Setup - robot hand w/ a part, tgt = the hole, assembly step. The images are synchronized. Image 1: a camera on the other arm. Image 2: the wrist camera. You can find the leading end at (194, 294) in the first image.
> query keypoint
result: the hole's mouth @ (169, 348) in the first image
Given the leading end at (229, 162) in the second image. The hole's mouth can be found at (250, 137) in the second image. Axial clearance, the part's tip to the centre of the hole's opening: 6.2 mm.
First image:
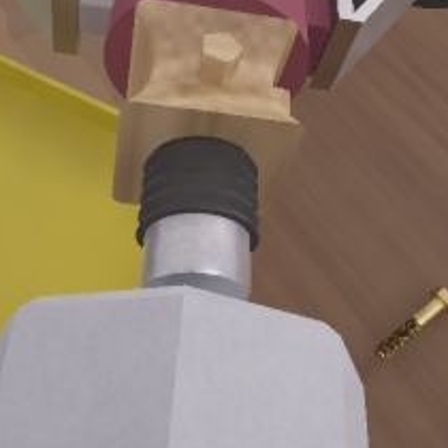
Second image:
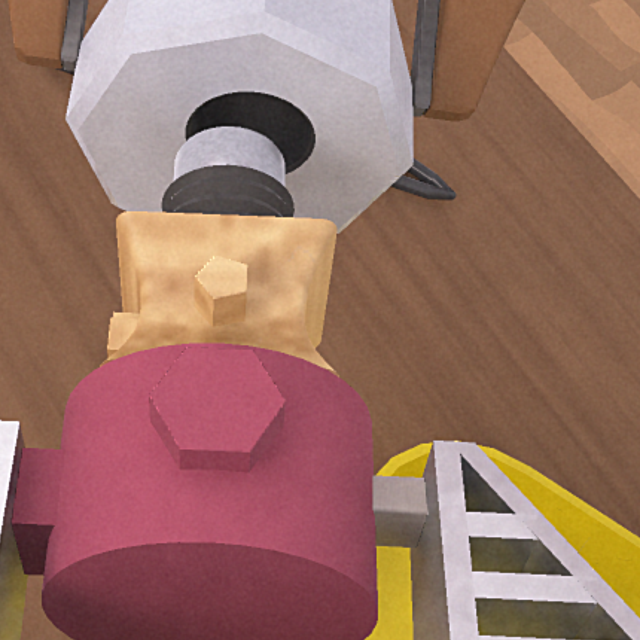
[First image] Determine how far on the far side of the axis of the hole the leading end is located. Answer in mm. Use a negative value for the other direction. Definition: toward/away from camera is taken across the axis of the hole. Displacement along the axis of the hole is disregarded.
-1.7
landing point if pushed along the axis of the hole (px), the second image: (233, 126)
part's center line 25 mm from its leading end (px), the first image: (203, 133)
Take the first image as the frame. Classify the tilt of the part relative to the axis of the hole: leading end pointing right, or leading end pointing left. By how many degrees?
2° right
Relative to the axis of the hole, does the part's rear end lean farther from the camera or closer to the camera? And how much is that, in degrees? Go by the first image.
1° closer
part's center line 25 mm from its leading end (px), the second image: (222, 325)
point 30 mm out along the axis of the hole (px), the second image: (233, 328)
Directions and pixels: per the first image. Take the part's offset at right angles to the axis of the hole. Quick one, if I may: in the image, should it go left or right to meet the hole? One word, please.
left
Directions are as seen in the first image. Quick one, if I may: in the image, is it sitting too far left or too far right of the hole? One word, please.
right
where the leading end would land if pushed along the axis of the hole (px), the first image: (189, 345)
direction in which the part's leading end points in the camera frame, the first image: [-0.01, 0.78, -0.63]
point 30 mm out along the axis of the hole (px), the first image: (192, 147)
